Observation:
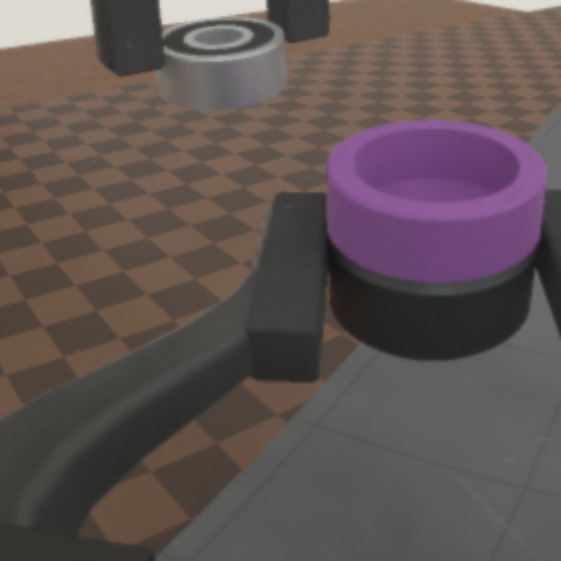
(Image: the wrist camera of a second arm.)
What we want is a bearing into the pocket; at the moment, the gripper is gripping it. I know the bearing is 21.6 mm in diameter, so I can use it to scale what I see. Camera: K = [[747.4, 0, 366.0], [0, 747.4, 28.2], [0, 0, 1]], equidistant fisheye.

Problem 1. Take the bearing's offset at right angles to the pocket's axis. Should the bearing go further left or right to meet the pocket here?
right

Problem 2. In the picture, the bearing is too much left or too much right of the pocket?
Too much left

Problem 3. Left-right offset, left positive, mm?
31.4 mm

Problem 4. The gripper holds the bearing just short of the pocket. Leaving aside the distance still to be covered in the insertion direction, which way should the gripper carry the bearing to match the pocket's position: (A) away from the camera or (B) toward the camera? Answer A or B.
B

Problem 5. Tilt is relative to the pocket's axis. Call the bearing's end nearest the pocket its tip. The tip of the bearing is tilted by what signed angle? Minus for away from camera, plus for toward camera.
-2°
